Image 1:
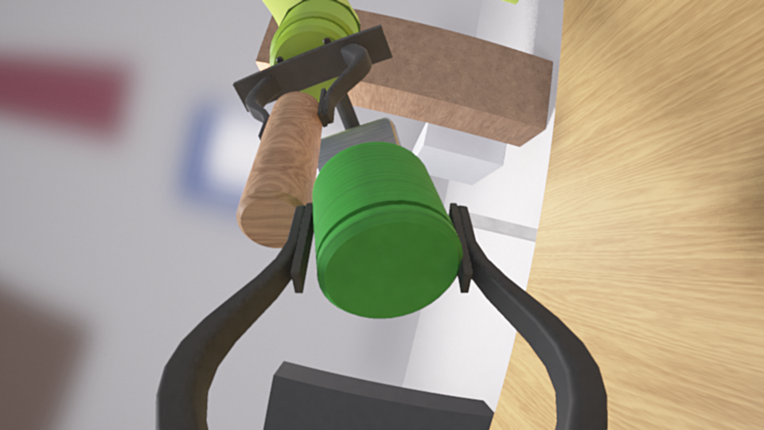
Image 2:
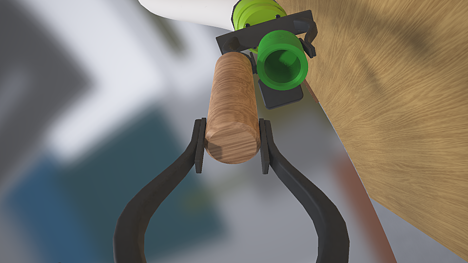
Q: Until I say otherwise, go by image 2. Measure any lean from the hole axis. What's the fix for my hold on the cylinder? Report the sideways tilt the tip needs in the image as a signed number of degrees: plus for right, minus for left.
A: 6°
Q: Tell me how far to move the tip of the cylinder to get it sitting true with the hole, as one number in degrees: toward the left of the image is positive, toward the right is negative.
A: -6°
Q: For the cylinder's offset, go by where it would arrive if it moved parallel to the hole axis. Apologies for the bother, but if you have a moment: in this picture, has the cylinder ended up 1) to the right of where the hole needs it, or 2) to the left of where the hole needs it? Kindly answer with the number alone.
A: 2
